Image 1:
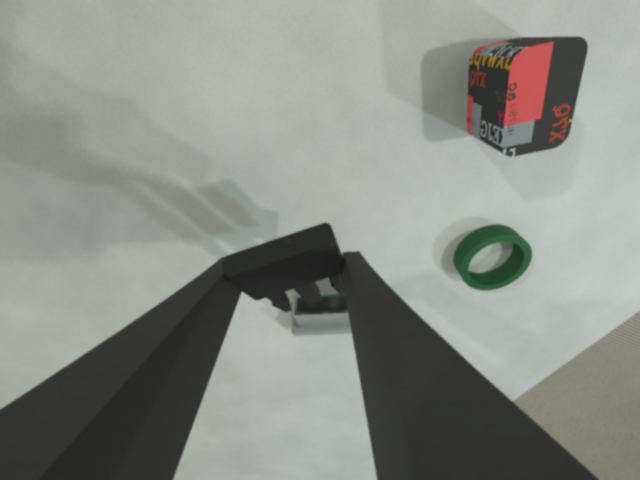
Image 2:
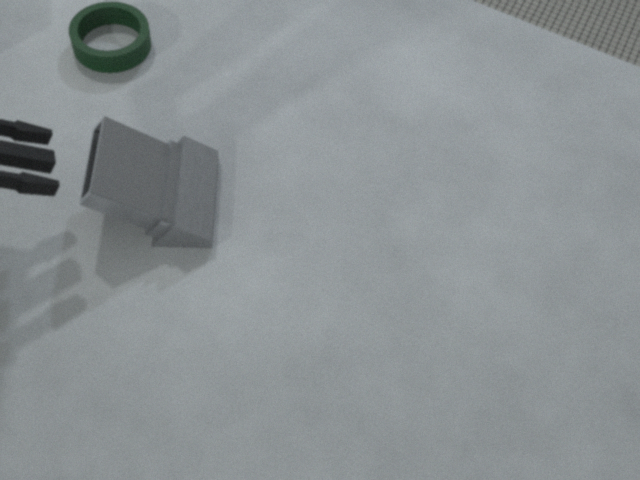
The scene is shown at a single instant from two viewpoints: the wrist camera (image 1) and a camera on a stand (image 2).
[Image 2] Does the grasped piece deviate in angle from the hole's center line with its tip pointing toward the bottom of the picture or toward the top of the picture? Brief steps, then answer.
Tip at [53, 162]
10 mm back along its center line: [24, 157]
If it were straight, that would be at [25, 151]
The difference has a component of 5.4 px toward the bottom of the picture
At about 2.83 px/mm, that's 5.4 / 2.83 = 1.9 mm
Its back end leans asin(1.9 / 10) = 11° that way, so its tip points toward the top of the picture
Answer: up

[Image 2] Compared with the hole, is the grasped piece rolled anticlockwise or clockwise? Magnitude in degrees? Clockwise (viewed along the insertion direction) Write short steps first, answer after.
Across its tip, its midline runs from [50, 167] to [55, 156]
Matched to the hole, that would run from [50, 166] to [56, 158]
So it's rolled about 13° anticlockwise
Answer: anticlockwise, 13°

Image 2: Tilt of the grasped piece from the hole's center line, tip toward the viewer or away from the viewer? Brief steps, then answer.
Tip at [53, 162]
10 mm back along its center line: [24, 157]
If it were straight, that would be at [25, 151]
The difference has a component of 0.4 px toward the viewer
At about 0.56 px/mm, that's 0.4 / 0.56 = 0.7 mm
Its back end leans asin(0.7 / 10) = 4° that way, so its tip points away from the viewer
Answer: away

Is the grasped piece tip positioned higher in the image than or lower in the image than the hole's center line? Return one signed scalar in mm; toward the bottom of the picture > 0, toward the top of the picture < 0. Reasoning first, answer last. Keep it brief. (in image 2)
Tip at [53, 162], hole at [91, 159]
Gap along the axis ≈ 13.4 mm
Pushed straight in, it lands at [88, 176]
Its miss has a component of 17.0 px toward the bottom of the picture
Scale that way ≈ 2.68 px/mm
Offset = 17.0 / 2.68 = 6.3 mm
Answer: 6.3

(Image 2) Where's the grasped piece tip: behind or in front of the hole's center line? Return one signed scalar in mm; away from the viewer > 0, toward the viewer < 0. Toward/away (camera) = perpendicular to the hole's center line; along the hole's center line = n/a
-4.2

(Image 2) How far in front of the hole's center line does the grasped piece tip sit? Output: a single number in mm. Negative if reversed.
4.2

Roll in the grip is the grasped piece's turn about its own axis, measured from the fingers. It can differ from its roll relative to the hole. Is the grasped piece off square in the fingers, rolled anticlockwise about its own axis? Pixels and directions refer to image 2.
yes
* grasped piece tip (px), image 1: [314, 296]
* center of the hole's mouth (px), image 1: [330, 303]
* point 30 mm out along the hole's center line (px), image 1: [332, 287]
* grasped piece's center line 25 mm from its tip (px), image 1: [299, 278]
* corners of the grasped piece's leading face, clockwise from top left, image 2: [52, 128], [59, 186], [54, 197], [46, 140]
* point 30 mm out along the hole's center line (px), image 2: [12, 126]
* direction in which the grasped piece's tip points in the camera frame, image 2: [0.80, 0.13, 0.59]
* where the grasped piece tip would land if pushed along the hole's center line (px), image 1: [315, 302]
